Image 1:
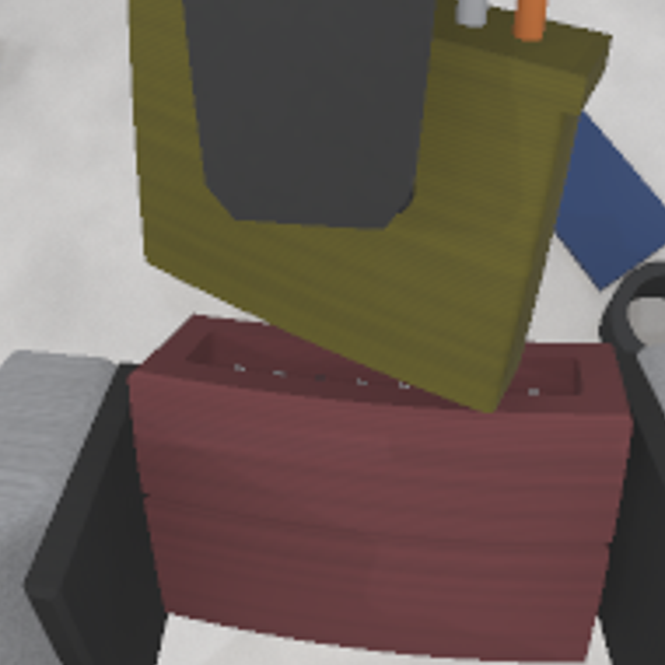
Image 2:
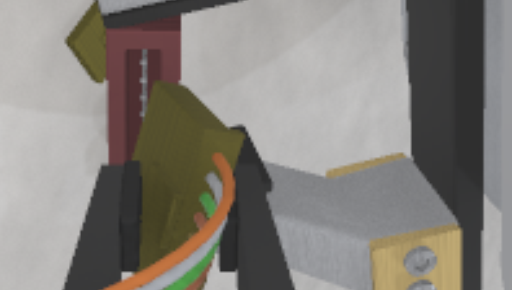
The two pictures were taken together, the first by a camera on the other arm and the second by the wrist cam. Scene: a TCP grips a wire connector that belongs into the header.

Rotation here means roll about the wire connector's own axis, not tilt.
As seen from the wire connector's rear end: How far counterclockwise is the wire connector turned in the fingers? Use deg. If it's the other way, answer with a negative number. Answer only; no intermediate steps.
-16.8
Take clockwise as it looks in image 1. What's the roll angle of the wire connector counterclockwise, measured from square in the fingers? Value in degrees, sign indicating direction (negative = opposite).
-16.8
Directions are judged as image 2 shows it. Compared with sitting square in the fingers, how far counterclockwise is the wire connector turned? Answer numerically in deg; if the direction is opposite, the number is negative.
-16.8
